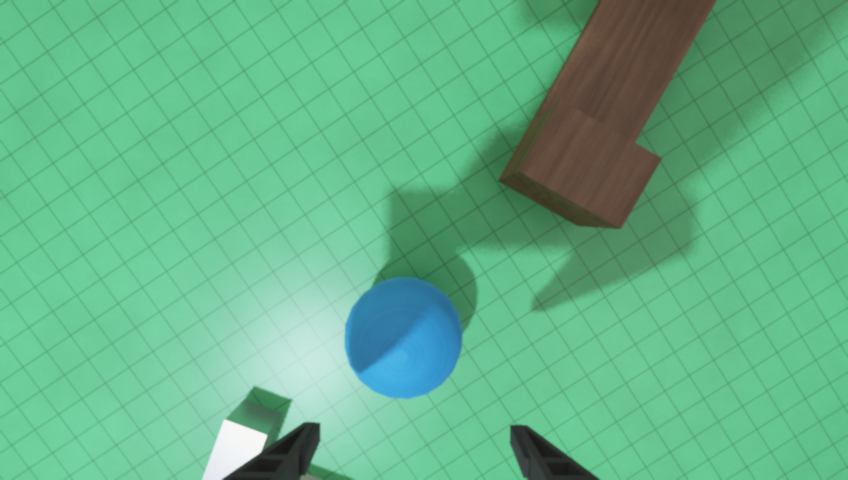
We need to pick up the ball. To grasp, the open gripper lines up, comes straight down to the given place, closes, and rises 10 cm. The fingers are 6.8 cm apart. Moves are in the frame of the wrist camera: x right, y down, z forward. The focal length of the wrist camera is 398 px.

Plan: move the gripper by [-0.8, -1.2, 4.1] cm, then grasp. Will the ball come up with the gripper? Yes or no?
Yes

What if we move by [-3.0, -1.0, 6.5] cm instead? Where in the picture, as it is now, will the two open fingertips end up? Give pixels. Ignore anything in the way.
[295, 351] and [425, 353]

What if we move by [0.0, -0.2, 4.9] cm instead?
[347, 378] and [487, 380]
